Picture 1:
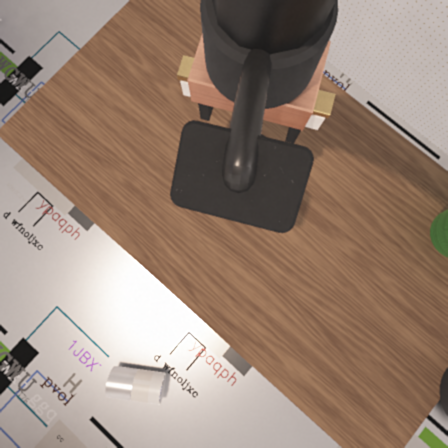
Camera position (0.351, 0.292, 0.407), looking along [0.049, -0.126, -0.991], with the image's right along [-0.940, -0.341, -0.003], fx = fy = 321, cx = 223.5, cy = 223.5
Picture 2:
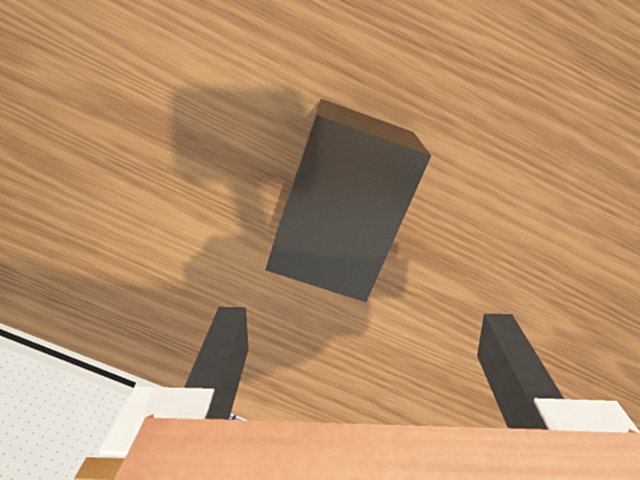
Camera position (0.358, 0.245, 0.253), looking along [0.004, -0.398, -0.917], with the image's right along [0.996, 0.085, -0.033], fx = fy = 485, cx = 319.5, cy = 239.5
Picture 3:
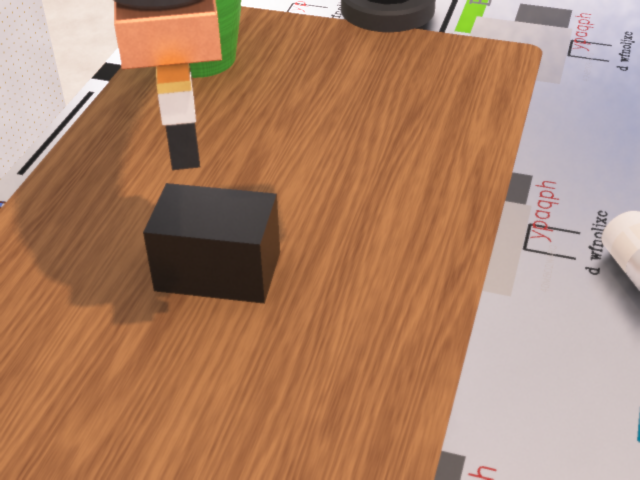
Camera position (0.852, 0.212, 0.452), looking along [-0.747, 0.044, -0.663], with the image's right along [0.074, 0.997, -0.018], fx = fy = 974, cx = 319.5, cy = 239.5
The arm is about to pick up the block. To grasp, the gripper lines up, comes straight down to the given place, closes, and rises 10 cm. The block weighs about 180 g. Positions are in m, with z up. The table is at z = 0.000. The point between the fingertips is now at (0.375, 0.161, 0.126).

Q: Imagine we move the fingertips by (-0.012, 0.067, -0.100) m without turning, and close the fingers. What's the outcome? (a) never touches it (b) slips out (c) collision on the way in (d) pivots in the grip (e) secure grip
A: a
